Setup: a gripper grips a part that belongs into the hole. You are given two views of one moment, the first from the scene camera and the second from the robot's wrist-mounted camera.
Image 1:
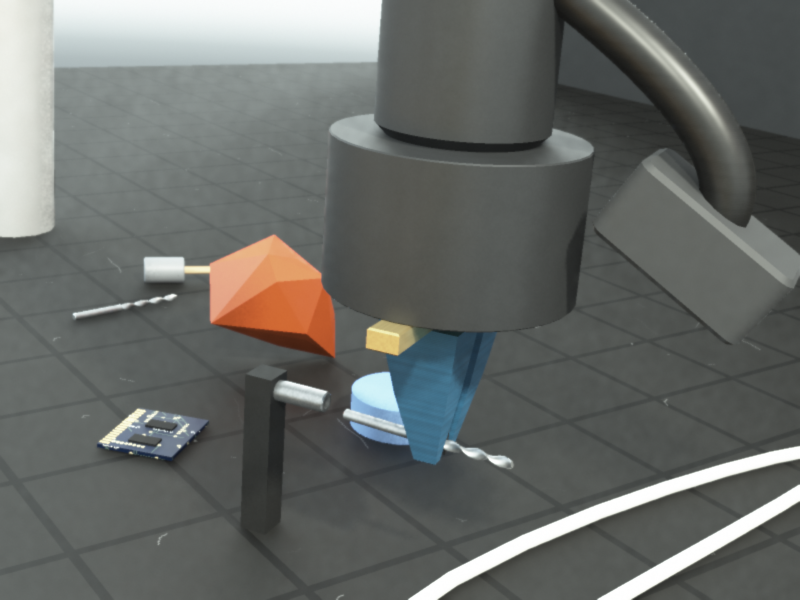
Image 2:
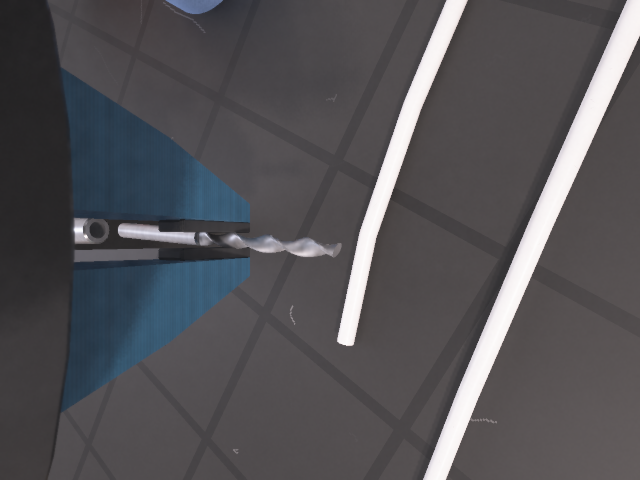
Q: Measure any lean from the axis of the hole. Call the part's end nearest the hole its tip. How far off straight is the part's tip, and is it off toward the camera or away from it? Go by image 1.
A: 4°, away from the camera

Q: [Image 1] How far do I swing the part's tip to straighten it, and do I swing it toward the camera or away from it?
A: 4°, toward the camera

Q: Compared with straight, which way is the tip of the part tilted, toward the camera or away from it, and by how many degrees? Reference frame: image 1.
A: Away from the camera, 4°

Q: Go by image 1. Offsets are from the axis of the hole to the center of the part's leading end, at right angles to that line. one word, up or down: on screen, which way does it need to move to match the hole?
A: up

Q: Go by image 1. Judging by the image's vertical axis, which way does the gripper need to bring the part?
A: Up

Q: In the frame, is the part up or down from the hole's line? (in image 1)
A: It's down from the line in the frame.

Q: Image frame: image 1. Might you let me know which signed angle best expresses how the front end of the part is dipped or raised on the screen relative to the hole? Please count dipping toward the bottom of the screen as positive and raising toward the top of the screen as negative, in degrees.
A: -2°

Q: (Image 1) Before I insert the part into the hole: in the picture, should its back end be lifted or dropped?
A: Lifted

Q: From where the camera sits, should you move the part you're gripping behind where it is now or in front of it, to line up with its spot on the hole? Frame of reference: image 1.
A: In front
